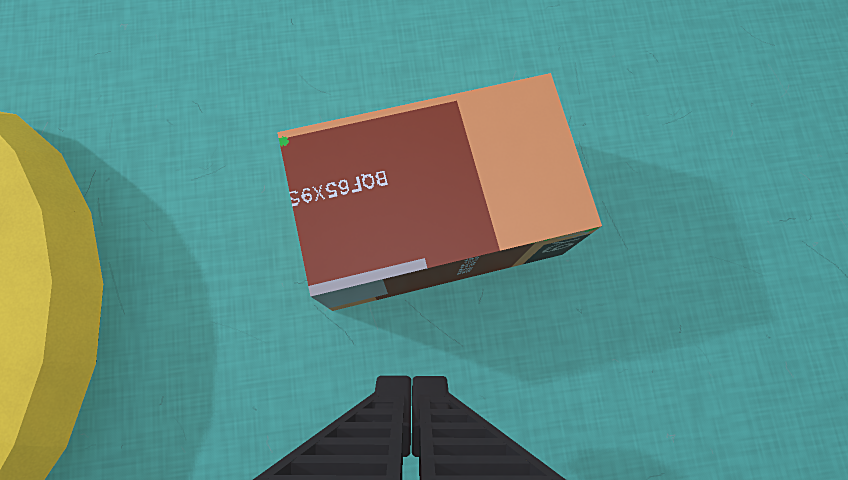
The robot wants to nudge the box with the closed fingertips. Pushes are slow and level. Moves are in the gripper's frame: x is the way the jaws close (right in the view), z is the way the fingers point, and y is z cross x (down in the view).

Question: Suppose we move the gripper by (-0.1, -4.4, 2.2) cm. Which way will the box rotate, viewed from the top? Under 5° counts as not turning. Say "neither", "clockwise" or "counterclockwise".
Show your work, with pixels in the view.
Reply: The push goes from (411, 390) to (412, 212).
In the view, it goes mostly up.
The center of mass is at (434, 199). Projected to the push's height, it's at (436, 183).
The push's line passes left of the center of mass.
Pushing up, left of the center of mass, turns it clockwise.
Answer: clockwise
